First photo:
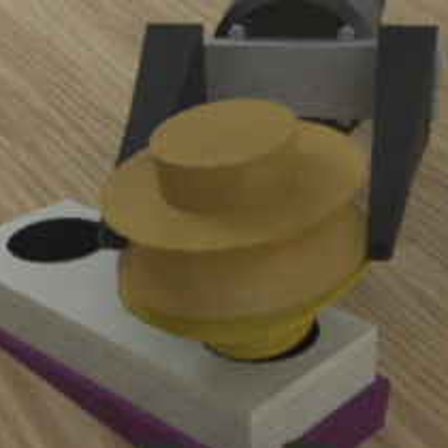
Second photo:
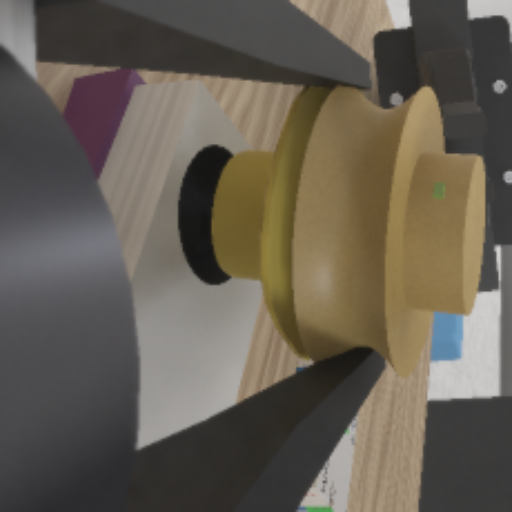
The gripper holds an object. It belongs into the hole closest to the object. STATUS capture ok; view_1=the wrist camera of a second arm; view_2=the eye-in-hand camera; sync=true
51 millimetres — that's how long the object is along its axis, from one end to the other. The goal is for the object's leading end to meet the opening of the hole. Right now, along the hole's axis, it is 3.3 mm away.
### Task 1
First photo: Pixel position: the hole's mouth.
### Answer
(258, 329)
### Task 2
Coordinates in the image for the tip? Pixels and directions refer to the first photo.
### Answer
(256, 324)
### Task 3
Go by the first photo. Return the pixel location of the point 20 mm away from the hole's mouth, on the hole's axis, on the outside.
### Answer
(257, 256)
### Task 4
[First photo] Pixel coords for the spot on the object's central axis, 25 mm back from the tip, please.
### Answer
(241, 235)
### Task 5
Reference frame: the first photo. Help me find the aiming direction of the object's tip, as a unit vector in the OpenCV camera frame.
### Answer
[0.15, 0.81, 0.56]
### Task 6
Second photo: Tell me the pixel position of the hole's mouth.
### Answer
(217, 214)
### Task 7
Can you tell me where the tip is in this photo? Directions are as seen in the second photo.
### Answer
(238, 212)
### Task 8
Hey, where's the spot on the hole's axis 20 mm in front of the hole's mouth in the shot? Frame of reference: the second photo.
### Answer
(301, 212)
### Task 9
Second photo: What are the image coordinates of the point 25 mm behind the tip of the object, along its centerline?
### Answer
(349, 223)
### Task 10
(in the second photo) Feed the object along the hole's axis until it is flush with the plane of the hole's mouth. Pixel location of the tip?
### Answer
(225, 213)
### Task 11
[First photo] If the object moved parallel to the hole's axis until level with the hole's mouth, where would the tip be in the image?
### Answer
(256, 336)
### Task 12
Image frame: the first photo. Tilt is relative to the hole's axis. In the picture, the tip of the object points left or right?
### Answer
right
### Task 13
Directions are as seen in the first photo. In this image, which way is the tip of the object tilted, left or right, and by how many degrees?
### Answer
Right, 7.1 degrees
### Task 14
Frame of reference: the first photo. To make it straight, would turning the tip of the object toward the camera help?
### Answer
Yes
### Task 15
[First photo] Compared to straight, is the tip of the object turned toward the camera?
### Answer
No
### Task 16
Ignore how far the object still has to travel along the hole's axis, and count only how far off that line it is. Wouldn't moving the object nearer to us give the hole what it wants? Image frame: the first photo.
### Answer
No
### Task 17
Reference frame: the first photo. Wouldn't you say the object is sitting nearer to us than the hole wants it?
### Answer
Yes
